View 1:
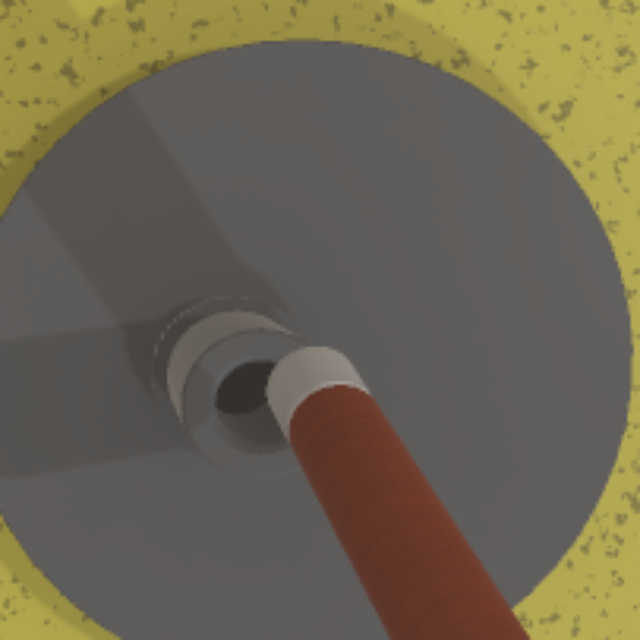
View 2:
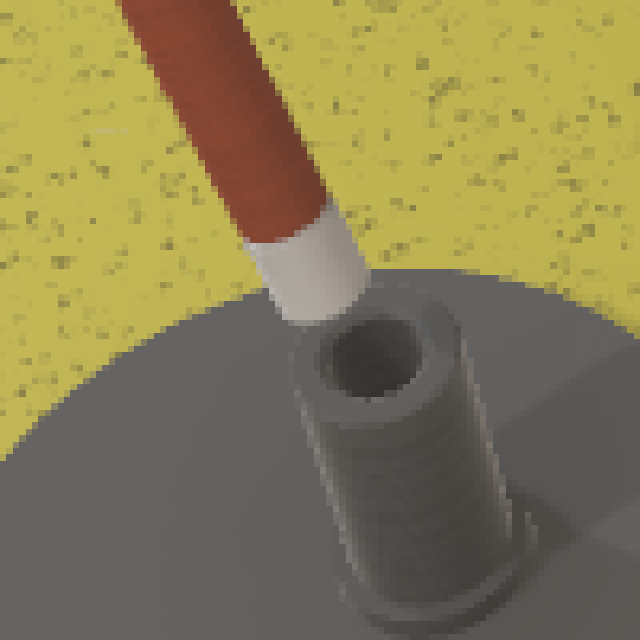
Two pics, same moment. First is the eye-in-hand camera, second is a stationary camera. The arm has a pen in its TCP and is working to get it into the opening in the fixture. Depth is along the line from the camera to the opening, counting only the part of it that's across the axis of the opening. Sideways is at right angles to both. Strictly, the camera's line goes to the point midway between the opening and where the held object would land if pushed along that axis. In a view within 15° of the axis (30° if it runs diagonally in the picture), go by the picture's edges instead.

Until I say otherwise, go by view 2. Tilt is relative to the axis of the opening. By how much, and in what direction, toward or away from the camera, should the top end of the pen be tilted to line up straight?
16° toward the camera

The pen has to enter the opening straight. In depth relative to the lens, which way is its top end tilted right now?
Away from the lens

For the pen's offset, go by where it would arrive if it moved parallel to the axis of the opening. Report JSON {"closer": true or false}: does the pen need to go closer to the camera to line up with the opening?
{"closer": false}

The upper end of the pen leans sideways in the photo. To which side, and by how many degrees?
Left, 9°
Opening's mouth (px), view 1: (261, 404)
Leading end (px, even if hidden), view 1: (310, 383)
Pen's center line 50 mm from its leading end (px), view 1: (444, 613)
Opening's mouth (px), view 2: (374, 352)
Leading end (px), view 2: (328, 297)
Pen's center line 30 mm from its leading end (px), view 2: (212, 73)
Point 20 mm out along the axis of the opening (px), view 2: (339, 234)
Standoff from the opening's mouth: 17 mm
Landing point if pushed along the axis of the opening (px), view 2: (359, 395)
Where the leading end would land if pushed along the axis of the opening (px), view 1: (292, 369)
